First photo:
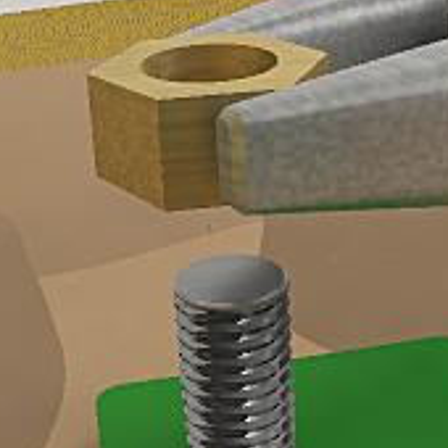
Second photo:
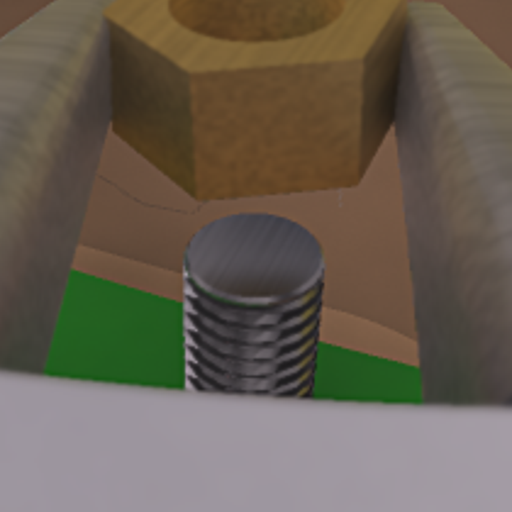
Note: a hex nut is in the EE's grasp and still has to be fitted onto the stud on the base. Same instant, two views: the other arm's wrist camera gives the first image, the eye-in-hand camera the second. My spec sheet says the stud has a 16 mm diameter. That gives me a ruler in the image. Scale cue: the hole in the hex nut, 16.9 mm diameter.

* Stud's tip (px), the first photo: (229, 277)
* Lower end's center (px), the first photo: (213, 165)
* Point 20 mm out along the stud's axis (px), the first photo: (220, 134)
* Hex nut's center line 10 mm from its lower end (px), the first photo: (209, 90)
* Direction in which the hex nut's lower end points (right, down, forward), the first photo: [0.00, 0.88, 0.47]
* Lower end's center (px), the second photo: (259, 122)
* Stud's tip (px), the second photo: (254, 253)
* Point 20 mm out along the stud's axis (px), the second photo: (259, 96)
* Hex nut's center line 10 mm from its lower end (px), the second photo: (257, 34)
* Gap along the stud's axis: 16.1 mm
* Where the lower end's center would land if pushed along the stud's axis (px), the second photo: (255, 245)
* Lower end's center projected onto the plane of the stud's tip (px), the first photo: (221, 280)
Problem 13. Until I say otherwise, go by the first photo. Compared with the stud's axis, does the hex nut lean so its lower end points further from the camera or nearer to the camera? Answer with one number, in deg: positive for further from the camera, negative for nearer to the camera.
2
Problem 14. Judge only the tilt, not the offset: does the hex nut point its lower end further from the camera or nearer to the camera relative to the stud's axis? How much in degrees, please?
Further, 2°
